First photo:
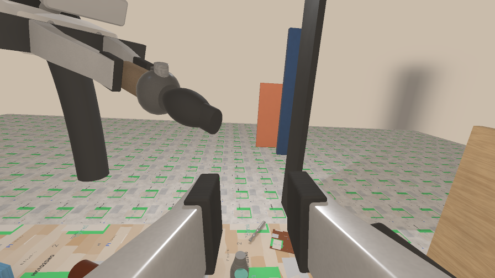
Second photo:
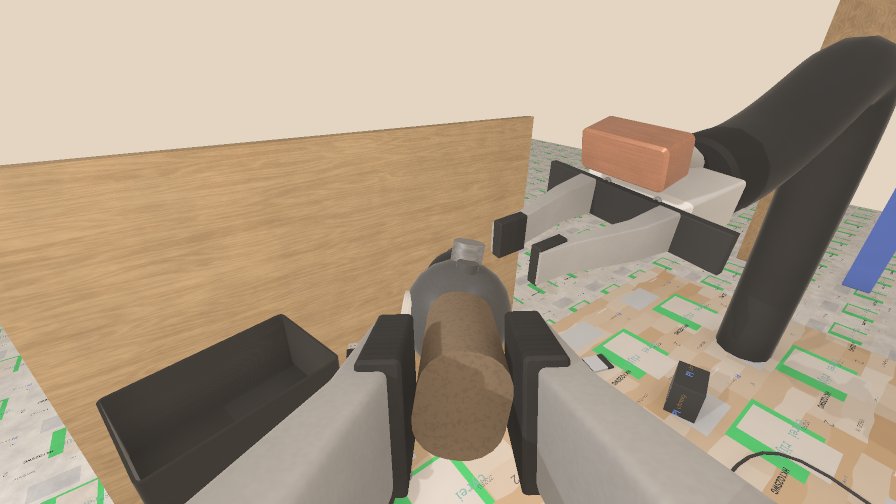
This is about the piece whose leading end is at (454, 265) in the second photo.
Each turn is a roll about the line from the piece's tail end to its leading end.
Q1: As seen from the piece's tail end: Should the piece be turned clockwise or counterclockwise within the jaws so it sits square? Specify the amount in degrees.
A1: Counterclockwise, 11 deg
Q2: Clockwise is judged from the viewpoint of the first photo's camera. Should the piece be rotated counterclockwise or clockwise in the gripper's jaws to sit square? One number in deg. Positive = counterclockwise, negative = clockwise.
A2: -11
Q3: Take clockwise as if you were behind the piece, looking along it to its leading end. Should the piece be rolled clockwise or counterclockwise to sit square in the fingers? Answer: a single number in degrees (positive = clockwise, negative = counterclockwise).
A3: -11
